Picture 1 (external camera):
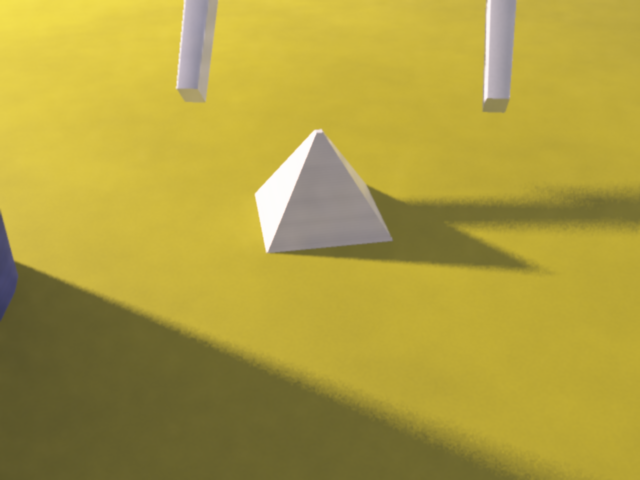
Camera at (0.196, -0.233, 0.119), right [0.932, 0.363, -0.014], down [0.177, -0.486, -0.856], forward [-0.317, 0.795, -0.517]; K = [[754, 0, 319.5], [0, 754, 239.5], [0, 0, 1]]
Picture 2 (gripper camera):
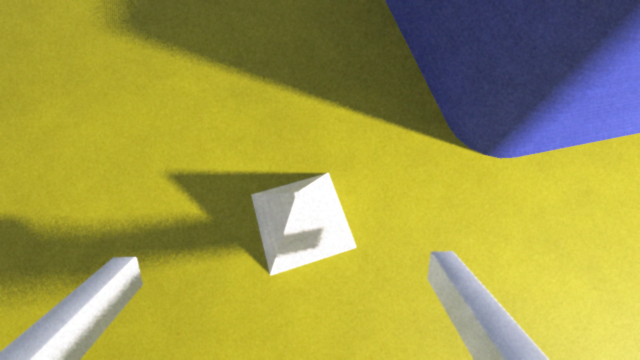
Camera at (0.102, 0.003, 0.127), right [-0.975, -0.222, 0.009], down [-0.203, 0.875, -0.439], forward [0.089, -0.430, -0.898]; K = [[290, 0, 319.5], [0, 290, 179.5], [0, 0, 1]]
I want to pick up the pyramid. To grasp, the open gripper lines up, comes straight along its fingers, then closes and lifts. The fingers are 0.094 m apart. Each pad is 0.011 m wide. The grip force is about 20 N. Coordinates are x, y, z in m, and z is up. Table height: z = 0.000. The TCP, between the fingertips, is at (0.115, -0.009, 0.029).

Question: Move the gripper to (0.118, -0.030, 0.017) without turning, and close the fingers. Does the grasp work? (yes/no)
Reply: no

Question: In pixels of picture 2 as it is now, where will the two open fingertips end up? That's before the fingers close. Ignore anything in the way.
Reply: (176, 222) and (414, 218)

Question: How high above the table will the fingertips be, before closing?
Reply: 0.017 m
